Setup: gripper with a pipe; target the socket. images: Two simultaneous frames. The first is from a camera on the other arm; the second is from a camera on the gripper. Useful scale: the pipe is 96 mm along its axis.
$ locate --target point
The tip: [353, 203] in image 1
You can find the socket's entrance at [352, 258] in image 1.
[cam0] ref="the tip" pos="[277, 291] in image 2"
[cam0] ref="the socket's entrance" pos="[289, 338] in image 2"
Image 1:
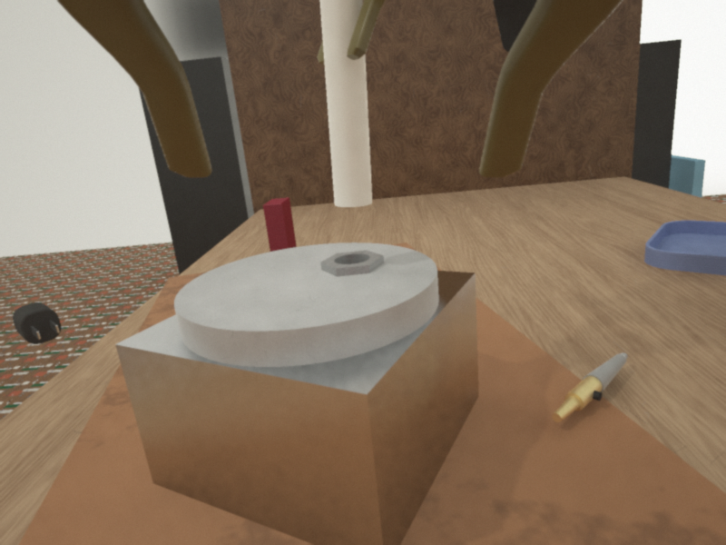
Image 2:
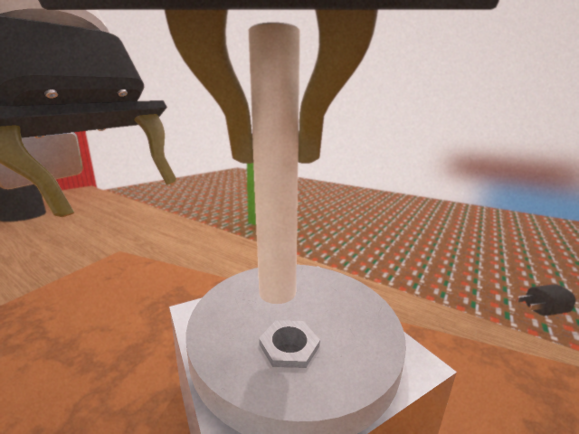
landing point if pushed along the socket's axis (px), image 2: [276, 338]
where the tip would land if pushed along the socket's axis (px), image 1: [359, 261]
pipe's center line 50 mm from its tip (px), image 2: [276, 178]
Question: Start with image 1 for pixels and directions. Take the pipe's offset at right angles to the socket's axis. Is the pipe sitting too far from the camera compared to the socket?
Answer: No
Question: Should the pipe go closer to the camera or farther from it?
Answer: Farther
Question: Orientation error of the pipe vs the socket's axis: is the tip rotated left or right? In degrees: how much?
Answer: left, 2 degrees
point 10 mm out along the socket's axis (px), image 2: [290, 321]
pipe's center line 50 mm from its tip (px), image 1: [345, 76]
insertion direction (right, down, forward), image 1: [0.10, 0.95, 0.30]
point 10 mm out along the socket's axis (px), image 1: [349, 237]
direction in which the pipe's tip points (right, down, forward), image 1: [0.05, 0.95, 0.31]
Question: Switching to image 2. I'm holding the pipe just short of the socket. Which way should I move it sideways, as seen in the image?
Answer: Right.
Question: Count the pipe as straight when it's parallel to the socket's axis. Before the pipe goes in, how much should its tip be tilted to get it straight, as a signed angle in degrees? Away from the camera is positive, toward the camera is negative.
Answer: -2°
